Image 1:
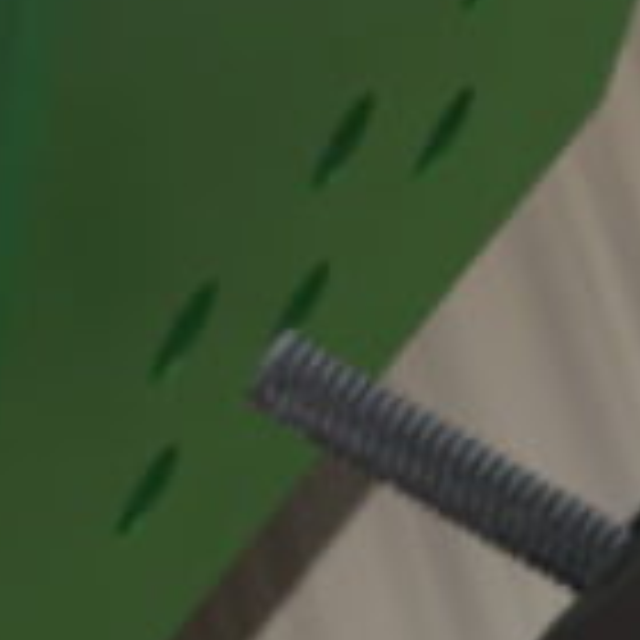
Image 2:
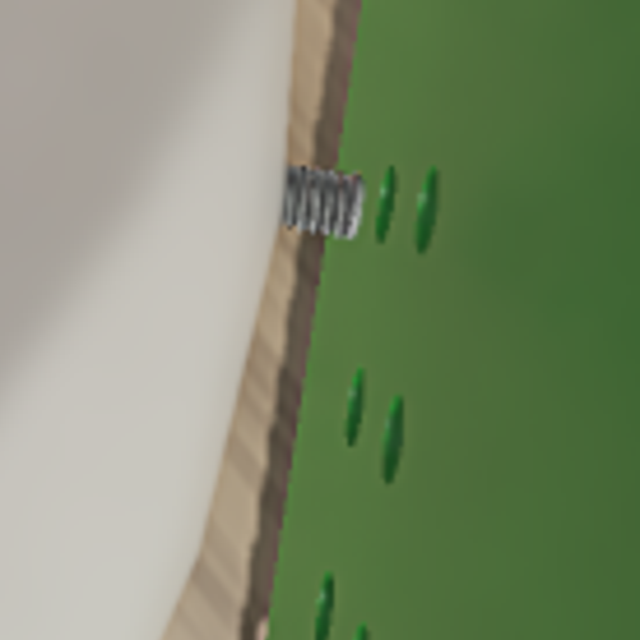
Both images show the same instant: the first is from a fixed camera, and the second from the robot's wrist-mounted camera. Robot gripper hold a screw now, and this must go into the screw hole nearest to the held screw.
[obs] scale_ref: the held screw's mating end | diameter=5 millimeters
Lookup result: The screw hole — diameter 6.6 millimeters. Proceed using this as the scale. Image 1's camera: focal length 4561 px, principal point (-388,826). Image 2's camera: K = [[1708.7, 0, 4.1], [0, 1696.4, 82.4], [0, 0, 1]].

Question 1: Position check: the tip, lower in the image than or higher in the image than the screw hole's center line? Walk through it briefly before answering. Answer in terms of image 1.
Tip at (269,368), screw hole at (184,332)
Gap along the axis ≈ 5.2 mm
Pushed straight in, it lands at (190,321)
Its miss has a component of 12.5 px up in the image
Scale that way ≈ 18.32 px/mm
Offset = 12.5 / 18.32 = 0.7 mm
Final answer: higher
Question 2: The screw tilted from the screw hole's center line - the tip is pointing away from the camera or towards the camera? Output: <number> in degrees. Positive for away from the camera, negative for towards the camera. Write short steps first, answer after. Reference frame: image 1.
If it were straight, the screw would be seen about 78° from end-on
It's seen about 78° from end-on
Its tail end leans 78 - 78 = 0°
Final answer: 0
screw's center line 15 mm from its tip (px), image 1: (504,504)
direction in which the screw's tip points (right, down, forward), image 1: [-0.81, -0.52, 0.28]
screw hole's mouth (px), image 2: (427,210)
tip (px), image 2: (356,206)
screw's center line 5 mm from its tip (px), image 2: (287,195)
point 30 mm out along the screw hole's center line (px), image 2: (18,146)
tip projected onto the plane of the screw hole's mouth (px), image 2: (427,217)
